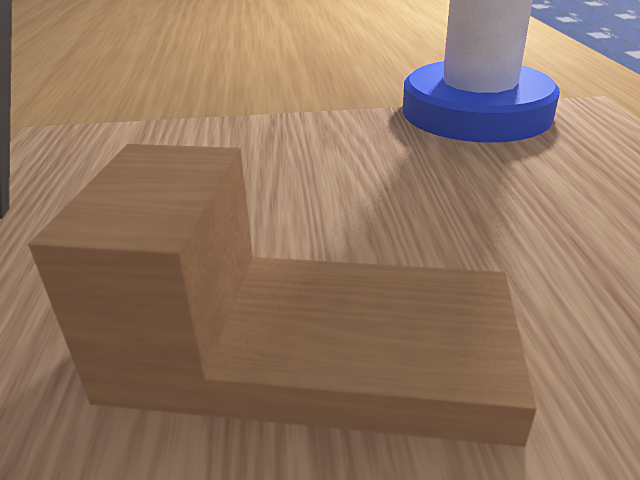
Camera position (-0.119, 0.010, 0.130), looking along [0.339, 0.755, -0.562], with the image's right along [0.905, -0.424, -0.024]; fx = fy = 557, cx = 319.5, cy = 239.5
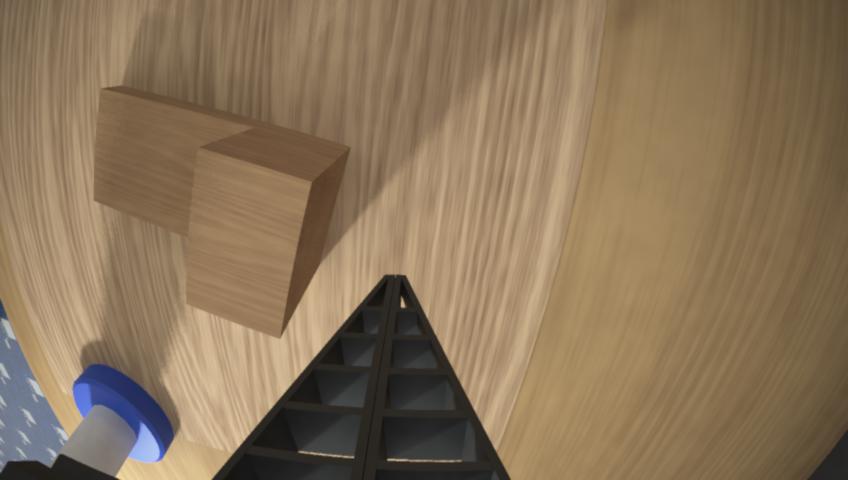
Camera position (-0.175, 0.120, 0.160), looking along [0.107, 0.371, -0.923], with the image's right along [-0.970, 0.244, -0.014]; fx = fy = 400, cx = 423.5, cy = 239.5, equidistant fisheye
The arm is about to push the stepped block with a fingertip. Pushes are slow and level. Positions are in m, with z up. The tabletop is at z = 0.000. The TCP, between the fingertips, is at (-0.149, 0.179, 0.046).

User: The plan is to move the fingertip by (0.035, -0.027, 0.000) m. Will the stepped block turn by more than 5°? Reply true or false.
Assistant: false

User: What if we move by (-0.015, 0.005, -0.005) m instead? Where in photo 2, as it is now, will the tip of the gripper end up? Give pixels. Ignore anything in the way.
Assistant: (443, 279)

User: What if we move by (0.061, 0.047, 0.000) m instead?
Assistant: (290, 404)

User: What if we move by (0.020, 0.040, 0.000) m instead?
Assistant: (374, 380)

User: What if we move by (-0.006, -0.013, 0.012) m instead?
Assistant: (400, 258)
